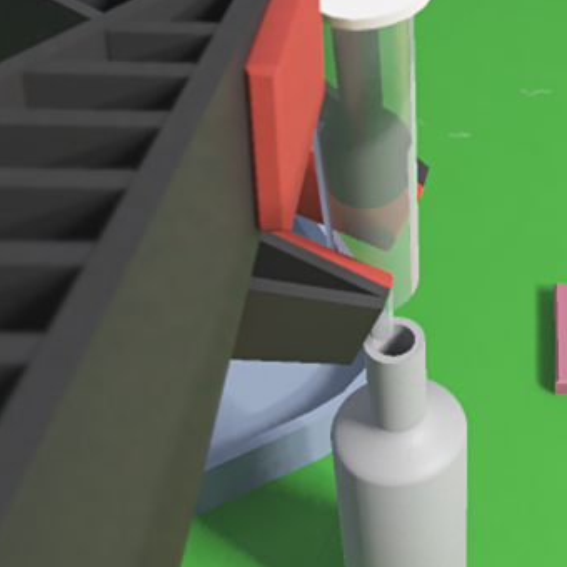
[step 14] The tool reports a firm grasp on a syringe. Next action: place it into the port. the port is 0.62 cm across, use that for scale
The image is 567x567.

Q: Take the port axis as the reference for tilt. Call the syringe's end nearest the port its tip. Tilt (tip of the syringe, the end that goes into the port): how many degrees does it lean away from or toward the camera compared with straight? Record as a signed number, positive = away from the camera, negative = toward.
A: 17°
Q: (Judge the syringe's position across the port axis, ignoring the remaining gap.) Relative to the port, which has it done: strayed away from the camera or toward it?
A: toward
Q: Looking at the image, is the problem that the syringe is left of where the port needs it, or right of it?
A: It's left of it.
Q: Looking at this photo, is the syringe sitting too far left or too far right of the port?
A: It's sitting too far left.
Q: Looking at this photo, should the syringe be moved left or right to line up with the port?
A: It should be moved right.
